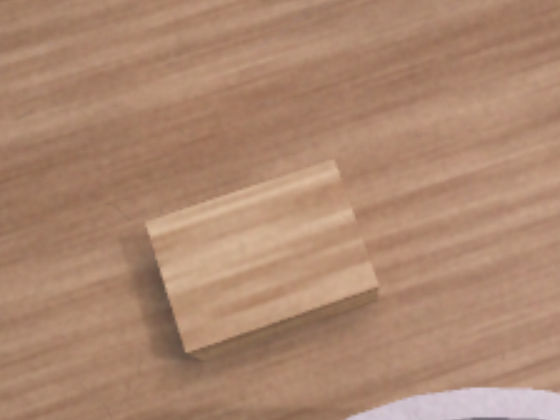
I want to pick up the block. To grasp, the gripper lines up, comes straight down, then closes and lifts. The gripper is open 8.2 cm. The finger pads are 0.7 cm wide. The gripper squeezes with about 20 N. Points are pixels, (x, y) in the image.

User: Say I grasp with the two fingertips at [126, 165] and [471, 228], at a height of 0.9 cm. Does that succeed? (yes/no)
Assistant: no
